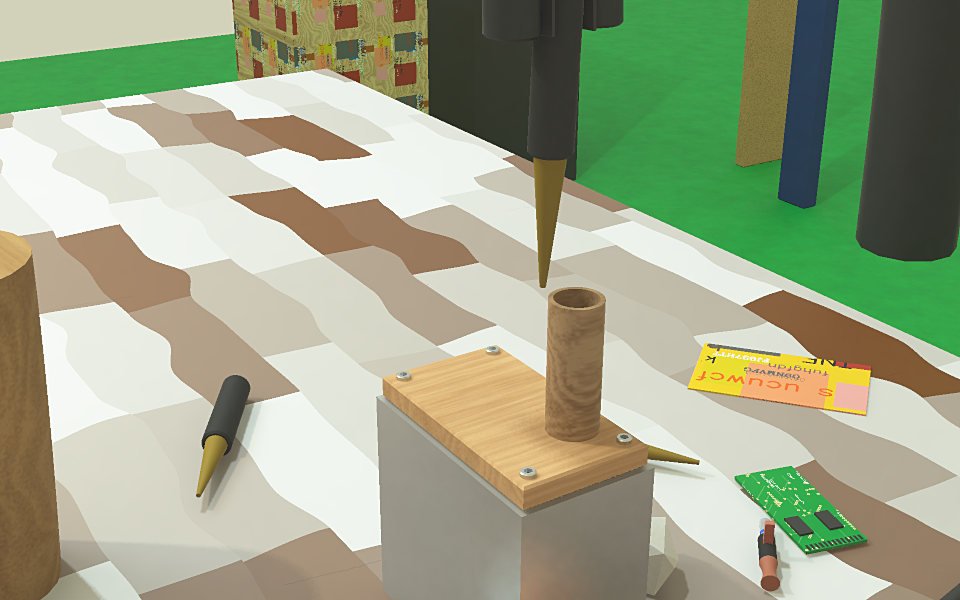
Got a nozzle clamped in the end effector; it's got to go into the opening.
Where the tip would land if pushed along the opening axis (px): x=542, y=309

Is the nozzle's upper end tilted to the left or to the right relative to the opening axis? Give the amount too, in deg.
2 degrees right

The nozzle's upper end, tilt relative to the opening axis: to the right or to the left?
Right

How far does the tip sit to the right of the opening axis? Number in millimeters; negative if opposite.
-10.6
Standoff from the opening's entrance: 7.5 mm
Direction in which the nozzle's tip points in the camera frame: [-0.03, 0.92, 0.39]
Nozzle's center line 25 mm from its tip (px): x=547, y=208
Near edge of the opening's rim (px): x=576, y=307

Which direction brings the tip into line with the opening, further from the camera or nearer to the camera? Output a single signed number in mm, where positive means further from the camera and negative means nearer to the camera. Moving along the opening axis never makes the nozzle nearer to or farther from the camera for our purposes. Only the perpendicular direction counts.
9.1

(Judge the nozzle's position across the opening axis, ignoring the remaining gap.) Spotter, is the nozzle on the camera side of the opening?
Yes
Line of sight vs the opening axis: 66 degrees

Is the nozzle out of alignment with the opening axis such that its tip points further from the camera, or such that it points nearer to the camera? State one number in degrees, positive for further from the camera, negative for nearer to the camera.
-1
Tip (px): x=542, y=286
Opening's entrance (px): x=576, y=298
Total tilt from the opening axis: 2 degrees
